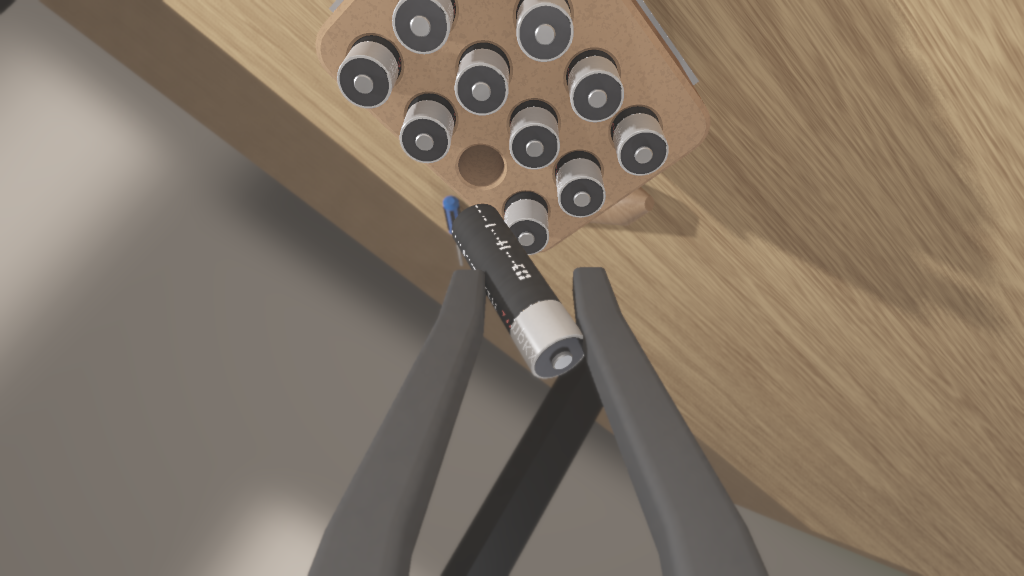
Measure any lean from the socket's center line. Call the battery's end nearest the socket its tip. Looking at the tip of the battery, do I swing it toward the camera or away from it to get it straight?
Away

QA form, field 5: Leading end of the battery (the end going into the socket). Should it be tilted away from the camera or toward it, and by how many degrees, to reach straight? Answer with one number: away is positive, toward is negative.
4°

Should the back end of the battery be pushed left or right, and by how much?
Left, 26°
